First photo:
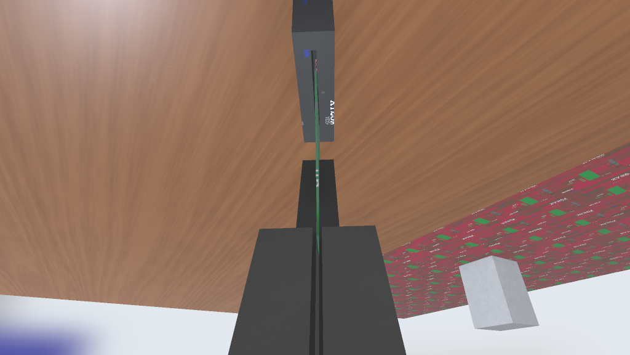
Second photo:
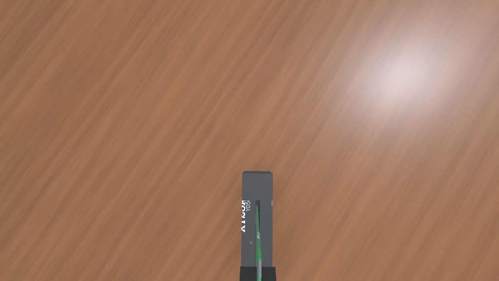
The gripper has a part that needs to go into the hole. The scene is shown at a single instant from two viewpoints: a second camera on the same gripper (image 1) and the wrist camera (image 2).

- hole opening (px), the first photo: [315, 92]
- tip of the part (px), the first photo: [317, 109]
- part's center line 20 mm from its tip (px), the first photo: [318, 137]
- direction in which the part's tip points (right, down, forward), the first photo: [-0.02, -0.85, 0.53]
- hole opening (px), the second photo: [257, 242]
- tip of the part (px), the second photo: [256, 250]
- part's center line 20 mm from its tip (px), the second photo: [256, 263]
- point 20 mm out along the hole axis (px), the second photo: [257, 253]
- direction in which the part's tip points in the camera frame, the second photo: [0.01, 0.07, 1.00]
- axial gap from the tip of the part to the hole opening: 13.8 mm
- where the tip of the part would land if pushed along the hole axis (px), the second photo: [256, 243]
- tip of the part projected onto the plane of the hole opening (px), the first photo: [317, 91]

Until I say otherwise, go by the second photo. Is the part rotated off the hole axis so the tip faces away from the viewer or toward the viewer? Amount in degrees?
0.0 degrees

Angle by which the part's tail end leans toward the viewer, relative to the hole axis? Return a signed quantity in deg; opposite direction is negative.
0.0

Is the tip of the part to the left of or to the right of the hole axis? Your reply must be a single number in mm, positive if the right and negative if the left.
-0.8
